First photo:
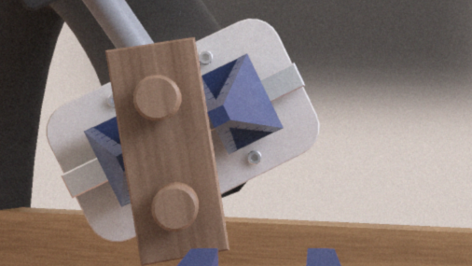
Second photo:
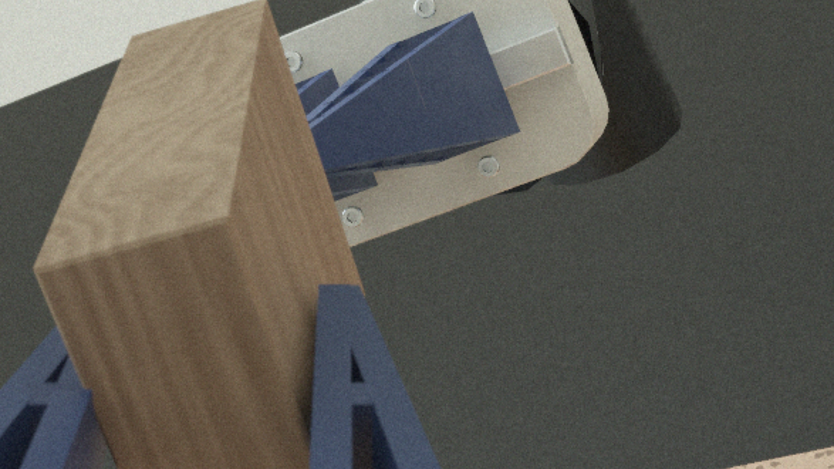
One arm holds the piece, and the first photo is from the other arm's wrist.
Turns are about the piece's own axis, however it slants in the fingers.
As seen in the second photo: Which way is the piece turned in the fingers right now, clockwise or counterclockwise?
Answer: Counterclockwise
